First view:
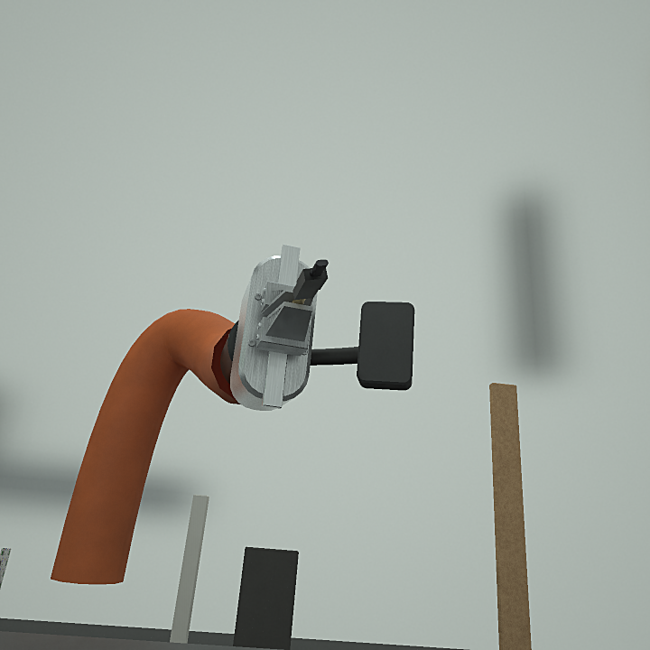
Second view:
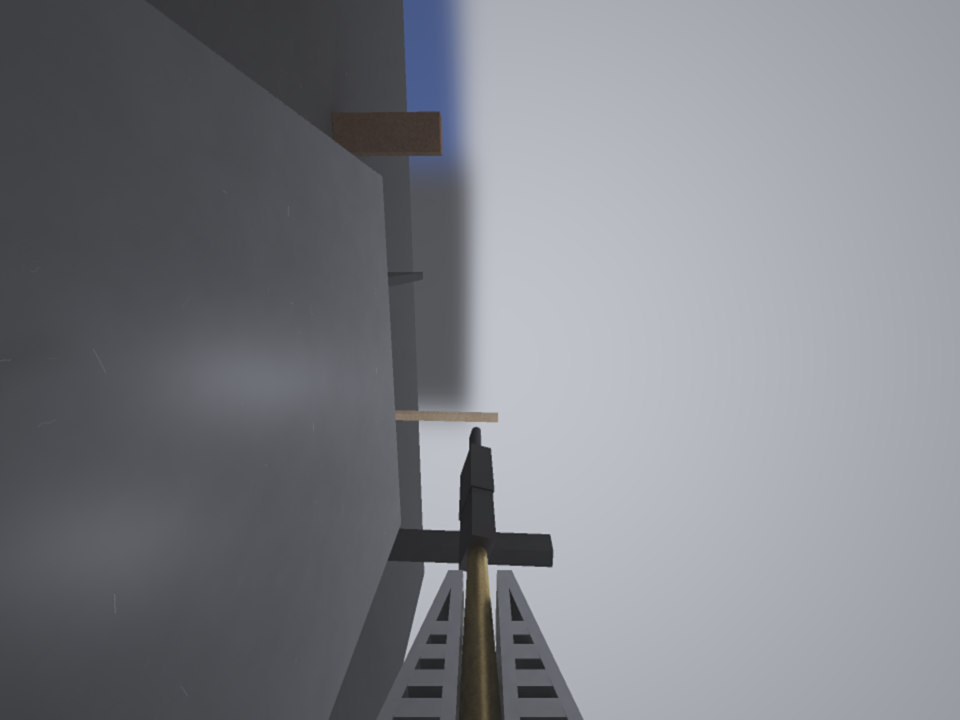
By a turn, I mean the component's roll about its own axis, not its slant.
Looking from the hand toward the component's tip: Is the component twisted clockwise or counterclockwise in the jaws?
Clockwise
